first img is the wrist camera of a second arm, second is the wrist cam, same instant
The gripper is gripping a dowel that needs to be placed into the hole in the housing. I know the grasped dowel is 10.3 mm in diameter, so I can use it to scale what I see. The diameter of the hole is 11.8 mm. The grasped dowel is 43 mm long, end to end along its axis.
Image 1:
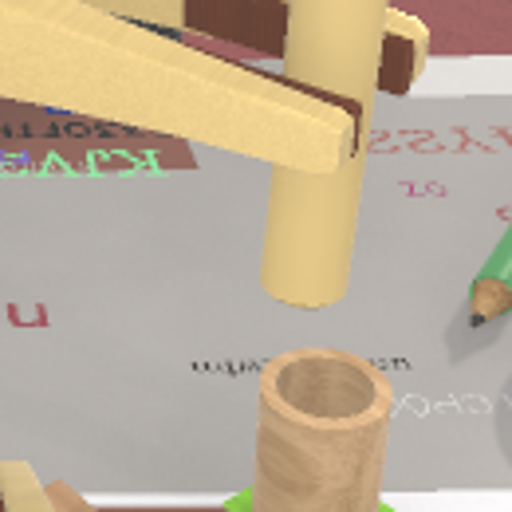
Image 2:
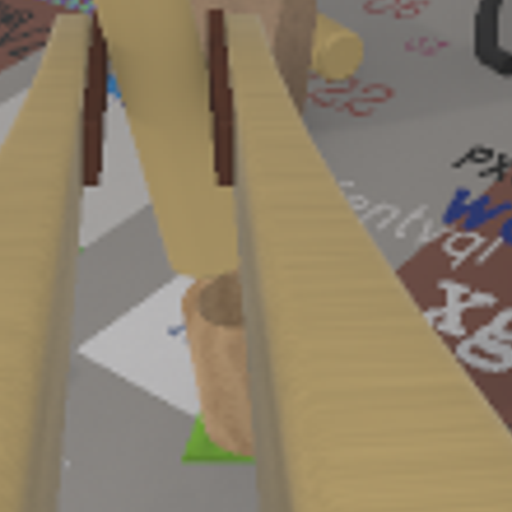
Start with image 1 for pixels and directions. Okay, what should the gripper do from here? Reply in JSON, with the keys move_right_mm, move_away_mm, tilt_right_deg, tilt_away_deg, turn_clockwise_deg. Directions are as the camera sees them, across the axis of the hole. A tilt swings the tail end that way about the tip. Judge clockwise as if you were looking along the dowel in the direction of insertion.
{"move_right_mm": 3.7, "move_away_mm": -4.5, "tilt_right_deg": -2, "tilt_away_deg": -4, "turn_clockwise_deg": 0}
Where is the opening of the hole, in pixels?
(325, 387)
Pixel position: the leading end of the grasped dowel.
(302, 290)
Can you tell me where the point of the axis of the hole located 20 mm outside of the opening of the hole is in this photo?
(337, 254)
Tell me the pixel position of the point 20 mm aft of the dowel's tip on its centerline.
(320, 146)
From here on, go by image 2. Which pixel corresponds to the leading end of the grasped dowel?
(212, 257)
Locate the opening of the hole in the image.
(242, 298)
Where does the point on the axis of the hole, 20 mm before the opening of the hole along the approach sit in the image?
(222, 172)
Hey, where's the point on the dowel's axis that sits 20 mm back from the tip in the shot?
(175, 122)
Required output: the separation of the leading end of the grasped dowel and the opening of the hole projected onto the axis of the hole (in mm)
11.2 mm
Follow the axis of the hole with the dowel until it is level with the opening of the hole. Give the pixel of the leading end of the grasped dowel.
(224, 326)
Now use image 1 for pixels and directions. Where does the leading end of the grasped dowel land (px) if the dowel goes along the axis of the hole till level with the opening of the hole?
(296, 361)
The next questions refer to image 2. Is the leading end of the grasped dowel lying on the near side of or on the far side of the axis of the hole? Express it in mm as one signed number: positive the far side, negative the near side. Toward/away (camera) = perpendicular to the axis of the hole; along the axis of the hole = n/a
-5.0
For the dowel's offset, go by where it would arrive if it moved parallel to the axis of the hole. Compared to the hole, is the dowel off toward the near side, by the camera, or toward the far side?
Toward the near side, 5.0 mm.
